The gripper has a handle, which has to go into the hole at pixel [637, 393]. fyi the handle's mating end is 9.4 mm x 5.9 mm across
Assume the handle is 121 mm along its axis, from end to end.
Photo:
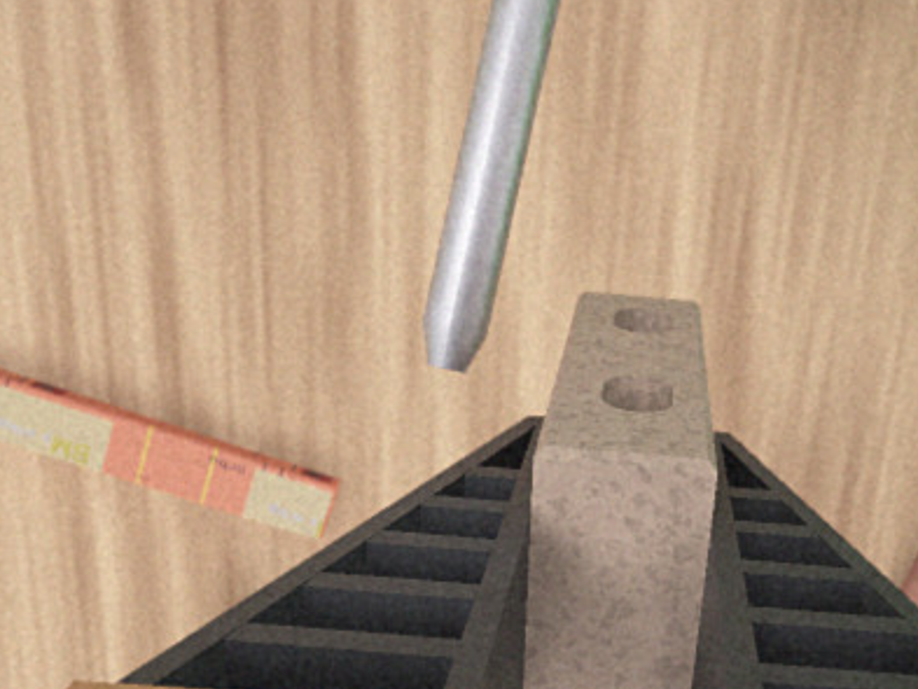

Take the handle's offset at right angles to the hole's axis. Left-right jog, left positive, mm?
-18.7 mm
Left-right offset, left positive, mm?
18.7 mm
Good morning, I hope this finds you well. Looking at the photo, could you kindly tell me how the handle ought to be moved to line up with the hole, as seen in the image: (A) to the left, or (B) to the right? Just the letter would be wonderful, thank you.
B
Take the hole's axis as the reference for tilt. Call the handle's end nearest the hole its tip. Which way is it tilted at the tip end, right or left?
left
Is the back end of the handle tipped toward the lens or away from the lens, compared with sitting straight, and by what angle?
Away from the lens, 21°
